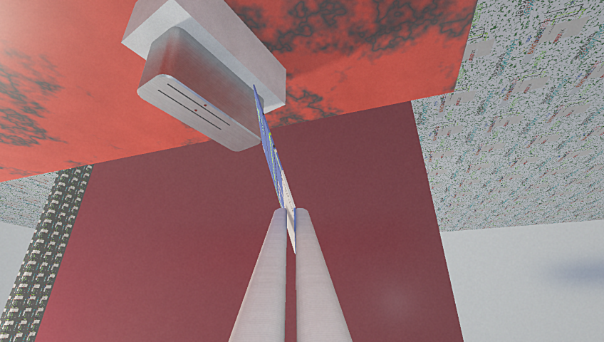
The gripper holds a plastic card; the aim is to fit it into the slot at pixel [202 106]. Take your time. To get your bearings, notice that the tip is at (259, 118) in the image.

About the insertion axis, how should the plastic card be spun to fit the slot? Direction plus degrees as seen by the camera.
CCW 34.6°
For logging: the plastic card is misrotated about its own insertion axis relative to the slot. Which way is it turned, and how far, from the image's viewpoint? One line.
clockwise 34.6 degrees
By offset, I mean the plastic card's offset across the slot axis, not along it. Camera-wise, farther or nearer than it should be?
Nearer
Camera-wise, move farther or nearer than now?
Farther
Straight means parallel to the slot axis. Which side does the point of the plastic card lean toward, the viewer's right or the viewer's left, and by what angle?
The viewer's left, 12.6°
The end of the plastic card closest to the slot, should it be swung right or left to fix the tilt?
It should be swung right.
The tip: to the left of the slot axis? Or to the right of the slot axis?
right
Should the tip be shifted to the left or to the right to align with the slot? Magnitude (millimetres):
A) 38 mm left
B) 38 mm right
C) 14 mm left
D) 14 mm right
A
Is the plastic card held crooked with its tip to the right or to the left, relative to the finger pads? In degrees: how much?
16.1° left
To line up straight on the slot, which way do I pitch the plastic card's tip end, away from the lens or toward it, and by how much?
Toward the lens, 15.0°
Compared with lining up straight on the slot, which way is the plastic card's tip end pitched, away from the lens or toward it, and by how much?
Away from the lens, 15.0°
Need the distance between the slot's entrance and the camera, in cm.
21.7 cm
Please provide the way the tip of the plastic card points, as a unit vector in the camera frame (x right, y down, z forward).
[-0.29, -0.78, 0.55]
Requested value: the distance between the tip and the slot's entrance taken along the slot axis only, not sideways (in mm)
17
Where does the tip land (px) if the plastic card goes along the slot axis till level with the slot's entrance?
(260, 98)
